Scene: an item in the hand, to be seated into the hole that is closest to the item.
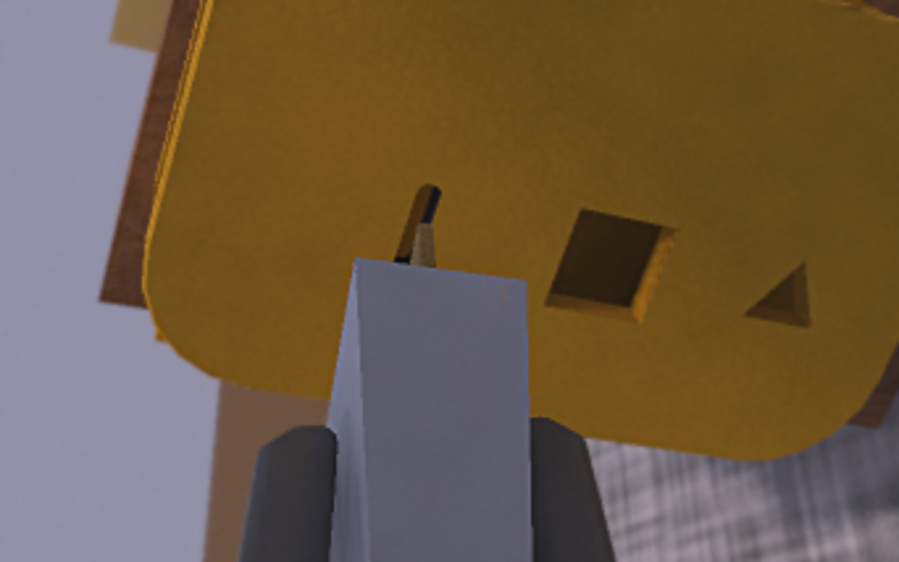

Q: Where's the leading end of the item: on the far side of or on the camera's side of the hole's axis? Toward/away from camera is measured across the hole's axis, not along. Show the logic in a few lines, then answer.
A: Tip at [417, 265], hole at [417, 229]
Gap along the axis ≈ 14.6 mm
Pushed straight in, it lands at [390, 191]
Its miss has a component of 44.7 px towards the camera
Scale that way ≈ 8.76 px/mm
Offset = 44.7 / 8.76 = 5.1 mm
So: camera's side
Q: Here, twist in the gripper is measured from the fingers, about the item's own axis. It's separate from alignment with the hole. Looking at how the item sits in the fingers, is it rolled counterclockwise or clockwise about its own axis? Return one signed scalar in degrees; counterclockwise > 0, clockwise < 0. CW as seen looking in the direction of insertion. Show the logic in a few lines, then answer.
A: Across its tip, its midline runs from [410, 264] to [424, 266]
Square in the fingers, that would run from [409, 265] to [424, 264]
So it's rolled about 11° clockwise
So: -11
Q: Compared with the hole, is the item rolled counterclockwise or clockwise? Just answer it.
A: counterclockwise
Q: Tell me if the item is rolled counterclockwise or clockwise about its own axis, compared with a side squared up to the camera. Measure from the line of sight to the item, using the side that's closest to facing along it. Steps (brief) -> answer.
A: Across its tip, its midline runs from [410, 264] to [424, 266]
Square to the camera, that would run from [409, 265] to [424, 264]
So it's rolled about 12° clockwise
So: clockwise
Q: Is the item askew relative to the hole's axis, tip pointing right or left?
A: right
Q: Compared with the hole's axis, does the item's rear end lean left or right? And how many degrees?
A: left, 10°
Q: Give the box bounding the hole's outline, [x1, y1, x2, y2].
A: [394, 184, 440, 272]
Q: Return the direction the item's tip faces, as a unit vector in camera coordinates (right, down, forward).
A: [-0.02, -0.36, 0.93]
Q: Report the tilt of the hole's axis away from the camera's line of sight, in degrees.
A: 30°
